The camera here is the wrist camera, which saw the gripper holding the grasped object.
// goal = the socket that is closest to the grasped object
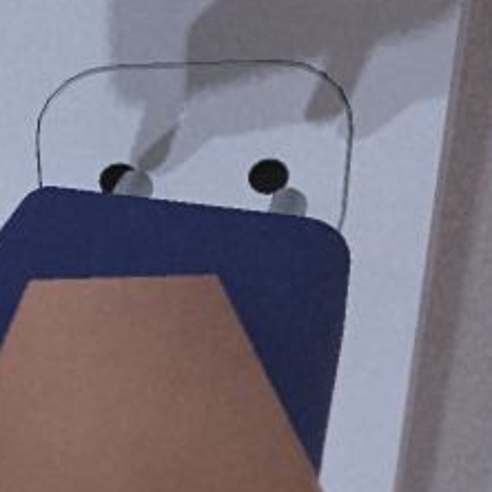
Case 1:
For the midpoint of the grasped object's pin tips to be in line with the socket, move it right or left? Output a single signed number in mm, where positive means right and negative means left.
-2.0
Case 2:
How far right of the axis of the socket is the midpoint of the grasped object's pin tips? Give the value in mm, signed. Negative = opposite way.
2.0
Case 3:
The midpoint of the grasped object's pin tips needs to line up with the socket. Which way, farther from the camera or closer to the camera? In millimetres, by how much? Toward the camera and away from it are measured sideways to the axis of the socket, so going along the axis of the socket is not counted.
0.4 mm farther
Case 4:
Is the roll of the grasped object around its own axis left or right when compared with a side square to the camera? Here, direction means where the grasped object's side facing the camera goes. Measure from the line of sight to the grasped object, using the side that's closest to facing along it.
left
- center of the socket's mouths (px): x=193, y=178
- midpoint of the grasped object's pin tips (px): x=212, y=192
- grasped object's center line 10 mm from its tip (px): x=194, y=233
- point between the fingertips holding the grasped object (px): x=126, y=400
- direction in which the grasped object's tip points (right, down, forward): [0.29, -0.47, 0.83]
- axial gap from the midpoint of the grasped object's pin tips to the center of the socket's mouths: 5.0 mm
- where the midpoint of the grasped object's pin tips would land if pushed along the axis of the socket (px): x=208, y=173
